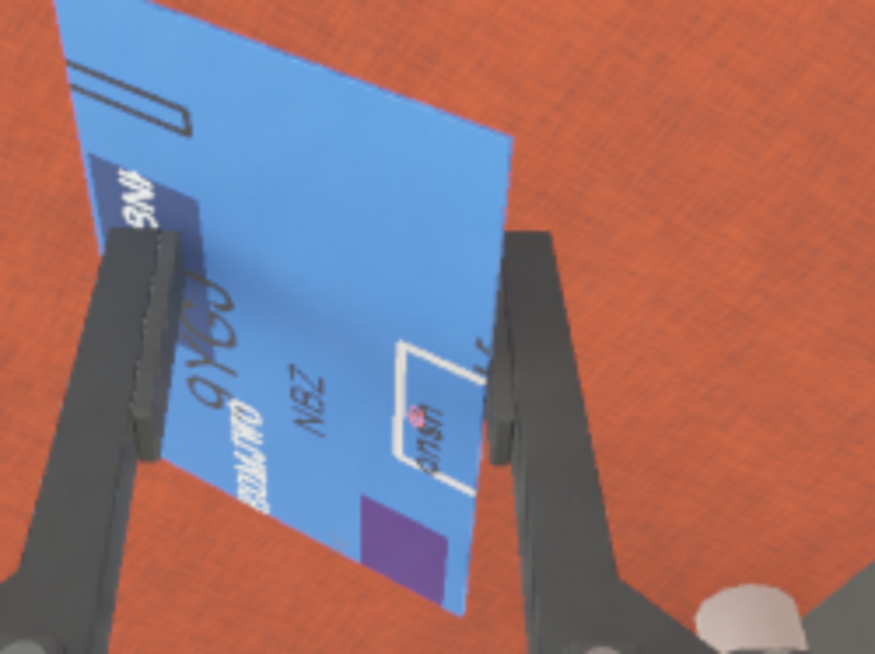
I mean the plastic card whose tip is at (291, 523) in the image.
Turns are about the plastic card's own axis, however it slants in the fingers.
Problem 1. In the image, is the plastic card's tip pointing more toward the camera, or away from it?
away

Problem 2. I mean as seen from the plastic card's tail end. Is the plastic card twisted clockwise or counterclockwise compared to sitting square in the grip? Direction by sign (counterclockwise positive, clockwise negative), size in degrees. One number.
-30
